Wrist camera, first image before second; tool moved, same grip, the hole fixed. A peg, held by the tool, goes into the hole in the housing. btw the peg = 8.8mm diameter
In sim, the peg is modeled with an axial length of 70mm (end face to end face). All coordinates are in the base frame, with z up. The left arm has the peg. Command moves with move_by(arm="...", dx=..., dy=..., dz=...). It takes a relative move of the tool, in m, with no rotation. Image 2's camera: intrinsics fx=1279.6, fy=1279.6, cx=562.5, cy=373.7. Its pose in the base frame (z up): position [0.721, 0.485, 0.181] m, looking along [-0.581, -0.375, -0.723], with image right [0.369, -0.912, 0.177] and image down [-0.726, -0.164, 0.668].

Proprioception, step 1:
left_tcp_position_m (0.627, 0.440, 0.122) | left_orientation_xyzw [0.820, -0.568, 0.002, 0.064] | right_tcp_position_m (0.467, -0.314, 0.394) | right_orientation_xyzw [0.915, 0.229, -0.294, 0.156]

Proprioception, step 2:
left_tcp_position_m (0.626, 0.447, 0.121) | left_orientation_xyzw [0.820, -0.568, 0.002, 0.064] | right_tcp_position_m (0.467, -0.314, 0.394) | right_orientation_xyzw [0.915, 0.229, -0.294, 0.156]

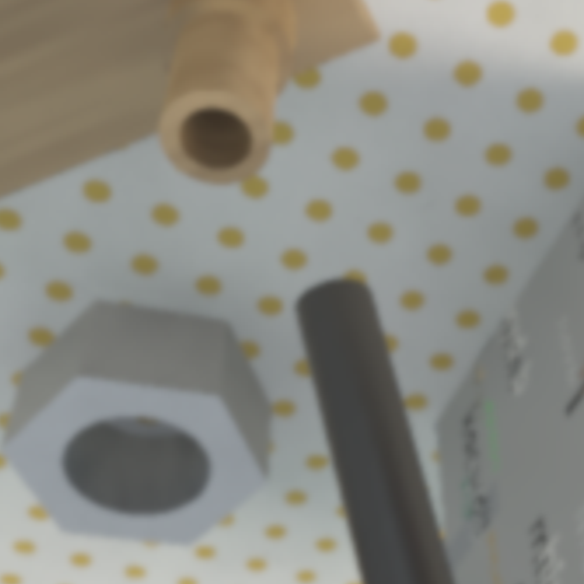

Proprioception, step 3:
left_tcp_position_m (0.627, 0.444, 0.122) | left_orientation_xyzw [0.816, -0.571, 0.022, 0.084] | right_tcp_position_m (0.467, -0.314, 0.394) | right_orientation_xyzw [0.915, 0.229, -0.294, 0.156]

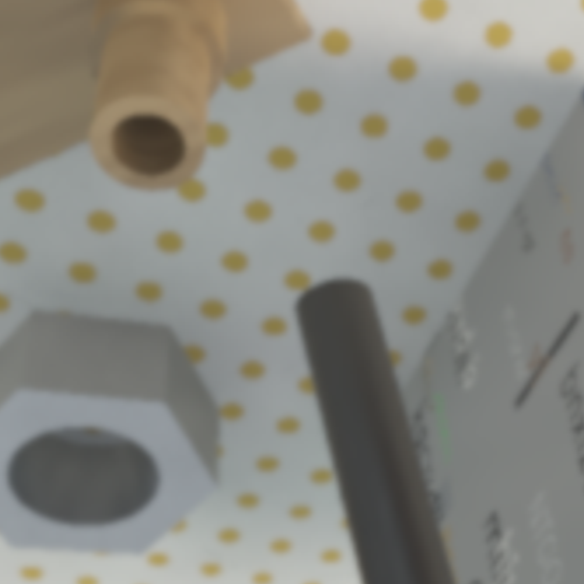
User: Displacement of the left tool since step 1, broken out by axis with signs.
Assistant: (0.000, 0.004, 0.000)
